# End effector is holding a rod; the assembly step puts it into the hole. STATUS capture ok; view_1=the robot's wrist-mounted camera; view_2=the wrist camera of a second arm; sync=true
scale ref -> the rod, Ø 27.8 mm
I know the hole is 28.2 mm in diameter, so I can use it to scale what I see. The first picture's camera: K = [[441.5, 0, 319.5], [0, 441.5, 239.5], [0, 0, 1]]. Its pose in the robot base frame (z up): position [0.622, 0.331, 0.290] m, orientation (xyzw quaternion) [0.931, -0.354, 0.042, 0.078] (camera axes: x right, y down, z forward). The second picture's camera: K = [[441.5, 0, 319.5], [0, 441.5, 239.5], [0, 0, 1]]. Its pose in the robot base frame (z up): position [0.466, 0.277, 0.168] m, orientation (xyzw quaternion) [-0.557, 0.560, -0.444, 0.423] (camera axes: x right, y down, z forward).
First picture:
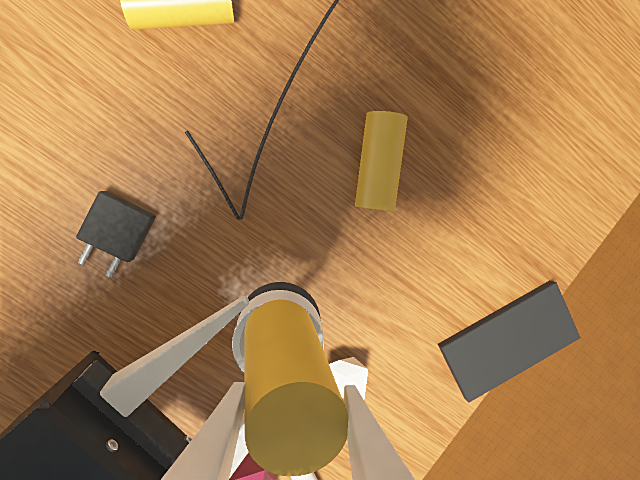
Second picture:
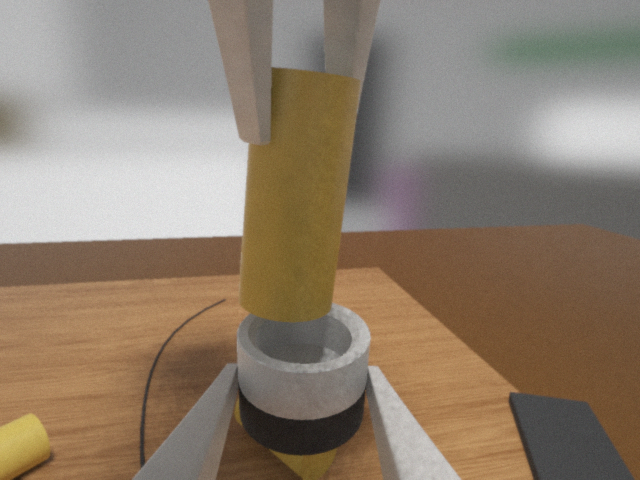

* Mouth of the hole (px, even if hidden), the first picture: x=278, y=345
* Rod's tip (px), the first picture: x=279, y=332
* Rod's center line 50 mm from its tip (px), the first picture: x=292, y=401
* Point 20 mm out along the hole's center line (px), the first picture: x=276, y=368
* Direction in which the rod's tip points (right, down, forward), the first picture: [-0.17, -0.20, 0.97]
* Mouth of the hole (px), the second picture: x=304, y=329
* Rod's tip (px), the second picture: x=285, y=300
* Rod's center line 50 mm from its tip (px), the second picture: x=302, y=128
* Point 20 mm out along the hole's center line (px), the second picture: x=305, y=266
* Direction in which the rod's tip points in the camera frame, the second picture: [-0.11, 0.95, 0.28]
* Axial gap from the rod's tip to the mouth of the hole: 6.2 mm
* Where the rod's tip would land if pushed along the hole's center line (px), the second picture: x=285, y=318
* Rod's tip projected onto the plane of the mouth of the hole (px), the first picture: x=279, y=326
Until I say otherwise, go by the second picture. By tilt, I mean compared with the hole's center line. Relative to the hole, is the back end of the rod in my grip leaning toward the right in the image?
Yes
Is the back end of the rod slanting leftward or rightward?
It slants rightward.
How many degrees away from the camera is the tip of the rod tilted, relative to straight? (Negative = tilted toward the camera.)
-4°
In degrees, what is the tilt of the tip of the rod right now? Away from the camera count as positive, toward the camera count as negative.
-4°
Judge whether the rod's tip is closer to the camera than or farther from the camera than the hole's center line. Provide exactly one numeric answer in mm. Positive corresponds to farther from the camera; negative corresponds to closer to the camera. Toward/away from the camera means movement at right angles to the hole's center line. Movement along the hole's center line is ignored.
6.1
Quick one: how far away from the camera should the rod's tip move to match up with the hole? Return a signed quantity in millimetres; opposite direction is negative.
-6.1
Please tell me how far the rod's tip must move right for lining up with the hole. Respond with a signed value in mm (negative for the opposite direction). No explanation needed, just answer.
5.6
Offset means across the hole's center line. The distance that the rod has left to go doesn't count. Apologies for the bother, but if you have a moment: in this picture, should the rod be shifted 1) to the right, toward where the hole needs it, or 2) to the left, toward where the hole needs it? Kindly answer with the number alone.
1
